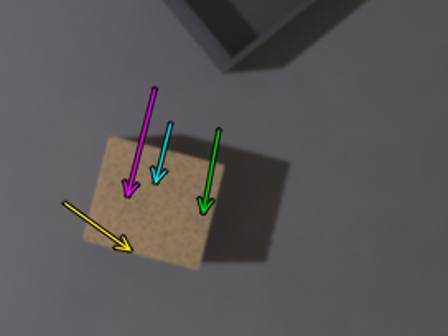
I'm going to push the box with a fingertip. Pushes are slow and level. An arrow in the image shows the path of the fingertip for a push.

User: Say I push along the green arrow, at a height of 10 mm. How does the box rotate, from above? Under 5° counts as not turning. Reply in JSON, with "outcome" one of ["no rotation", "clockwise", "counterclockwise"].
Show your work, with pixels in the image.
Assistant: The push goes from (218, 129) to (203, 212).
In the image, it goes mostly down.
The center of mass is at (151, 201).
The push's line passes right of the center of mass.
Pushing down, right of the center of mass, turns it clockwise.
Answer: {"outcome": "clockwise"}
